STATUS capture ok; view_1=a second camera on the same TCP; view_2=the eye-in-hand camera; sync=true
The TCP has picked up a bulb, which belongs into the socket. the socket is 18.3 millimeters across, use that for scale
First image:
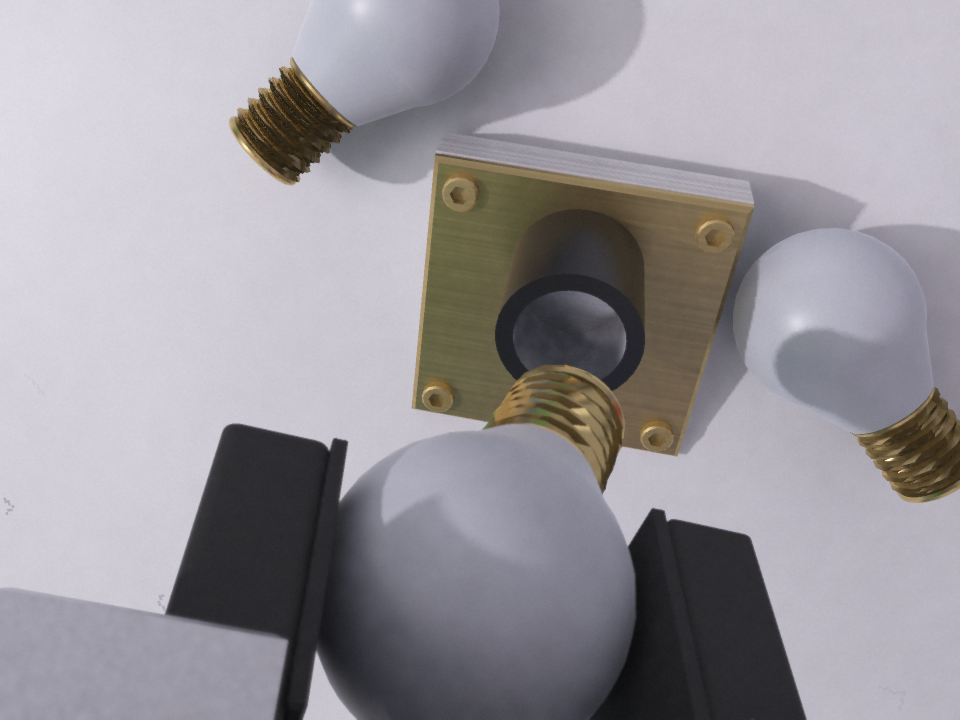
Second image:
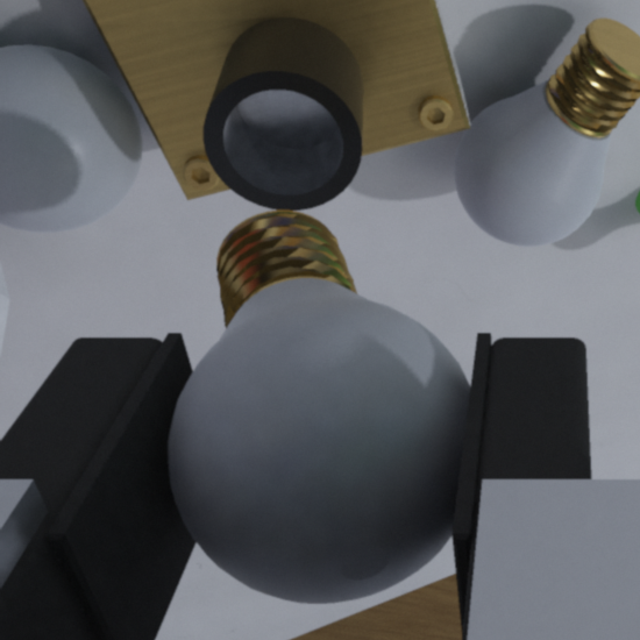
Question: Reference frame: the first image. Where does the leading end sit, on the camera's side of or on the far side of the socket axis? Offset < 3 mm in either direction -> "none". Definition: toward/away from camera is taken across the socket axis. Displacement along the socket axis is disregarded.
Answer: Camera's side
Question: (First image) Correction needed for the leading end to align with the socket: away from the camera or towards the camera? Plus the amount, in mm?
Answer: Away, 4.4 mm
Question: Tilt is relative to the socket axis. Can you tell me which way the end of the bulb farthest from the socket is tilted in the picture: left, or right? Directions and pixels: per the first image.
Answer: Left
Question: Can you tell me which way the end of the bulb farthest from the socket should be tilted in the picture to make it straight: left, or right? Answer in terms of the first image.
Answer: Right
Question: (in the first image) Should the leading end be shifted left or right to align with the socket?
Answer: Left
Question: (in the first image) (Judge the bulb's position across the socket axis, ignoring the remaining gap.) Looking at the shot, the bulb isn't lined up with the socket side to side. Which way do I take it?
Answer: Left
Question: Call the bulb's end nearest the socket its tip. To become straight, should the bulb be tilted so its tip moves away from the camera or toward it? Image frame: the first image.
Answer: It should be tilted so its tip moves toward the camera.
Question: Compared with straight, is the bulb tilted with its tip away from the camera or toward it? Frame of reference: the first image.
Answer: It's tilted with its tip away from the camera.
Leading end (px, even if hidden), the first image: [565, 417]
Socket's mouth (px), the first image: [569, 340]
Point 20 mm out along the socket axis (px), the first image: [560, 413]
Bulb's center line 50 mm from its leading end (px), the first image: [422, 686]
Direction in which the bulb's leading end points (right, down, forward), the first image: [0.34, -0.42, 0.84]
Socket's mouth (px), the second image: [284, 144]
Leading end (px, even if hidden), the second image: [278, 259]
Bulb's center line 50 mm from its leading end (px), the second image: [358, 538]
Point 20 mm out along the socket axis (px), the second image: [273, 207]
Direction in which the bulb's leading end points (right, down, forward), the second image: [-0.38, -0.59, 0.71]
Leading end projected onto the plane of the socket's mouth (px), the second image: [292, 169]
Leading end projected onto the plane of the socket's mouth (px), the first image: [576, 317]
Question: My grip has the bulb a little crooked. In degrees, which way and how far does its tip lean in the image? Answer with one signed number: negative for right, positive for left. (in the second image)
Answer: 13°
